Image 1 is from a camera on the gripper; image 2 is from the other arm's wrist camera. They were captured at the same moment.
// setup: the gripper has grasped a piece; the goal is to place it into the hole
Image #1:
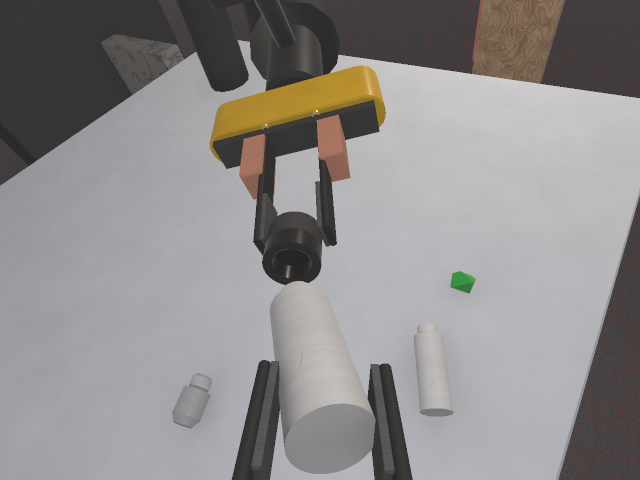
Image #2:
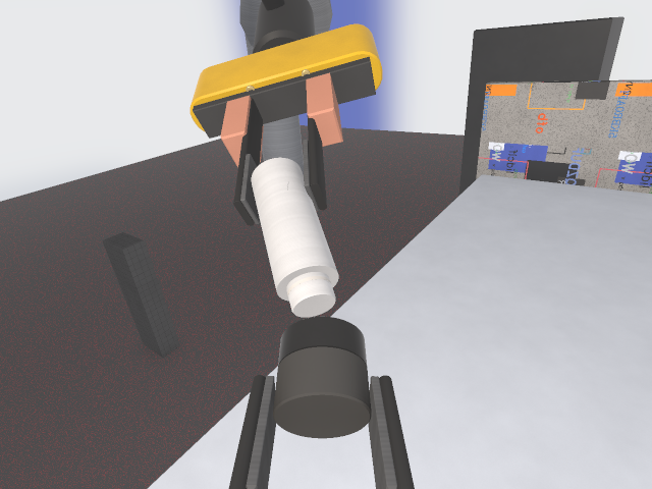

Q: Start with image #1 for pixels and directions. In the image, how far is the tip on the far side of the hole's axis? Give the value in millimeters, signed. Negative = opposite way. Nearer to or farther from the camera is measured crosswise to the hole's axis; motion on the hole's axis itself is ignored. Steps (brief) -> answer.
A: Image #1: tip at [297, 297], hole at [291, 265]
Image #2: tip at [314, 306], hole at [322, 342]
Let g be the gap along the axis, d the offset away from image #1's camera, and s the offset to the right in image #1
s ≈ 4.2 mm
In image #1 it looks 13.7 mm out along the axis: 0.68 g + 0.74 d - 0.01 s = 13.7
In image #2 it looks 13.1 mm out along the axis: 0.82 g - 0.53 d - 0.22 s = 13.1
Solving: g = 18.3 mm, d = 1.8 mm
Final answer: +1.8
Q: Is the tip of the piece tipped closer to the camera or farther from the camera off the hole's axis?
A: farther
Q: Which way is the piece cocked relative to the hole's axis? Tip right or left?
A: left
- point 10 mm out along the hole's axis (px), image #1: [289, 280]
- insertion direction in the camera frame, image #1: [0.03, -0.62, 0.78]
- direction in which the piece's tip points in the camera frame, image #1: [-0.18, -0.38, 0.91]
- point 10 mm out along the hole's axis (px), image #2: [322, 318]
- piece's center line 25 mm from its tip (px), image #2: [299, 254]
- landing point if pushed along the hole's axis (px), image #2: [313, 347]
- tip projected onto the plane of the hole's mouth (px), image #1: [300, 269]
